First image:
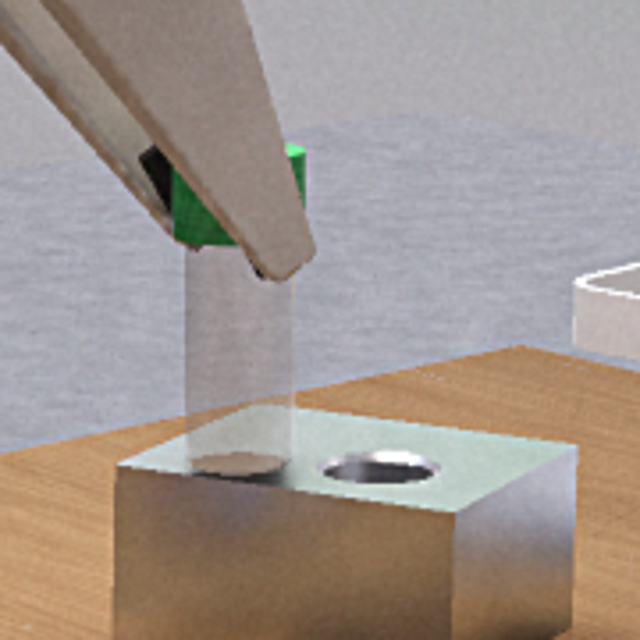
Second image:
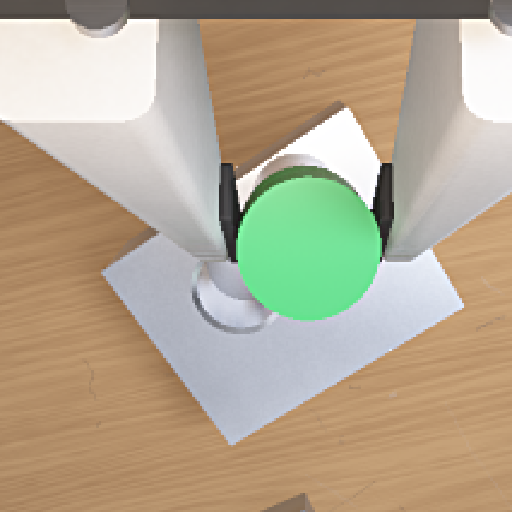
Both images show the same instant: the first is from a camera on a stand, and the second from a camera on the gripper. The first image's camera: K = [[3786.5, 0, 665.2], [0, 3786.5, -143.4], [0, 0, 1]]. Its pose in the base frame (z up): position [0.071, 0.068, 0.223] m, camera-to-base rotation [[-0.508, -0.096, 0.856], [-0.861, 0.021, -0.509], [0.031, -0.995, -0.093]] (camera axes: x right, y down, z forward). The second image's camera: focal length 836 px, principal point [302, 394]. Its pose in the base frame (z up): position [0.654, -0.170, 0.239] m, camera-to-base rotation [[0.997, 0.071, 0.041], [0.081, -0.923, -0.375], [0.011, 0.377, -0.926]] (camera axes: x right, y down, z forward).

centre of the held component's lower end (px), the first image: [239, 463]
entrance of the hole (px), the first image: [378, 467]
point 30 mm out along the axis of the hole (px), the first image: [383, 296]
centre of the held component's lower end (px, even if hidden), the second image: [295, 196]
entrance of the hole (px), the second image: [239, 288]
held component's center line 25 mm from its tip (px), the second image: [300, 217]
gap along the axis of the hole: 0 mm
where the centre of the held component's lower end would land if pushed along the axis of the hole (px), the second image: [295, 196]
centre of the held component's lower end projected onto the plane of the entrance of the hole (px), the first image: [239, 465]
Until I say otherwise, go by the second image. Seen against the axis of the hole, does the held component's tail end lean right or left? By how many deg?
right, 2 degrees
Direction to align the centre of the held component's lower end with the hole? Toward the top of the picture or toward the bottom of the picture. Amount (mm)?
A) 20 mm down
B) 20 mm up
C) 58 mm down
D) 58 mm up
A
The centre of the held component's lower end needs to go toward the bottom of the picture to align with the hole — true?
yes
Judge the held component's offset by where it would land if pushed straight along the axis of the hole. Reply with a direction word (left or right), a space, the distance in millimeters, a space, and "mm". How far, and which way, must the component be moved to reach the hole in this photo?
left 13 mm
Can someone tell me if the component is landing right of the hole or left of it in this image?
It's landing right of it.
